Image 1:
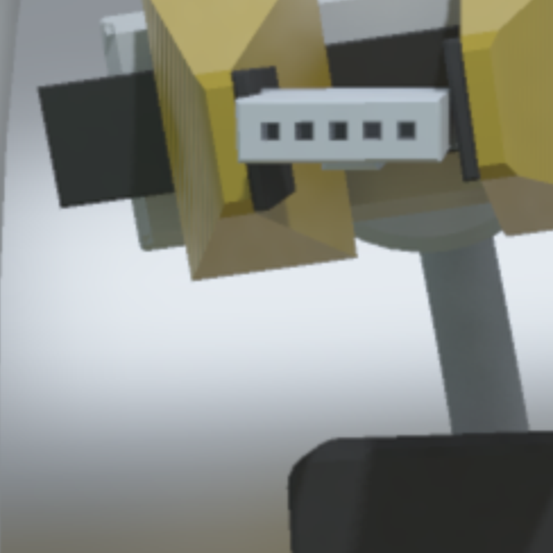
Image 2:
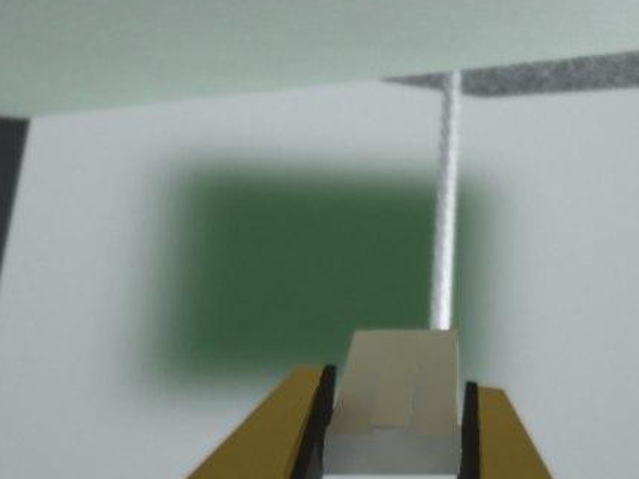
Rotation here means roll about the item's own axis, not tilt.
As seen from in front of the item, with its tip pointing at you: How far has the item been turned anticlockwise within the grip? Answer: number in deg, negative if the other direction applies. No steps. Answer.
-8

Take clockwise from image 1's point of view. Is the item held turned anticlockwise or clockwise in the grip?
Clockwise

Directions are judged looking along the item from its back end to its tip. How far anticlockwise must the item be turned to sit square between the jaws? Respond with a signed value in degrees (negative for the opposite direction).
-8
